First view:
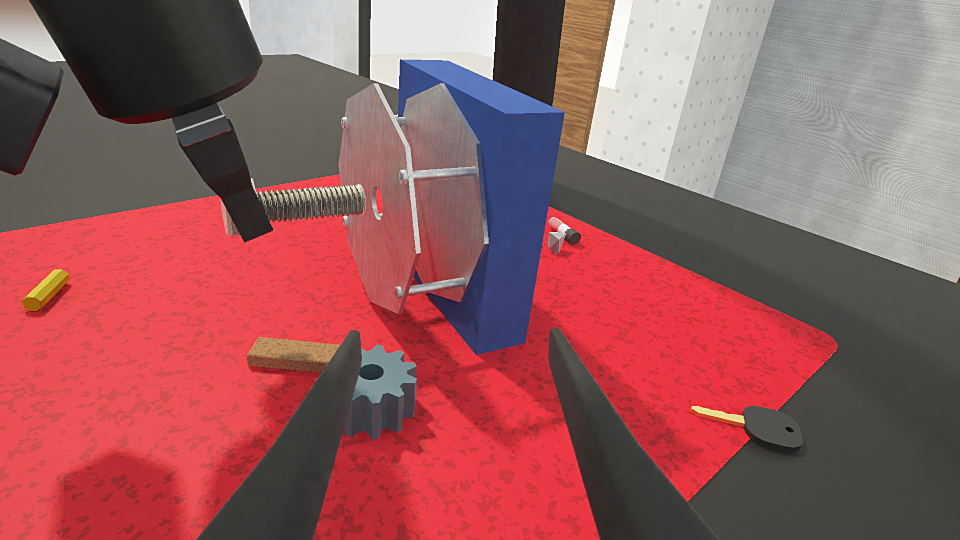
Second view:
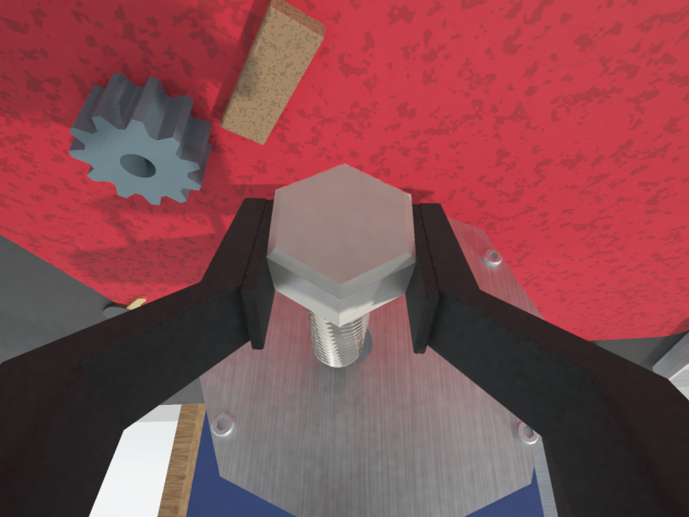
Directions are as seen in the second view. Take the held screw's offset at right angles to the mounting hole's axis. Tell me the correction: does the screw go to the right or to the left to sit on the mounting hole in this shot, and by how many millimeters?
To the right, 2.9 millimeters
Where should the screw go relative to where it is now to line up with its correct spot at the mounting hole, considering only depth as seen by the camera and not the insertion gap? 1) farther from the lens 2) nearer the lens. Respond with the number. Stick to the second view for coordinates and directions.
1
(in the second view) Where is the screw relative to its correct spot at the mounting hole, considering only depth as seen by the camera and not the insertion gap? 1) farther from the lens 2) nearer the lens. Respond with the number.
2
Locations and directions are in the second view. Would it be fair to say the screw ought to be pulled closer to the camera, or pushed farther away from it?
pushed
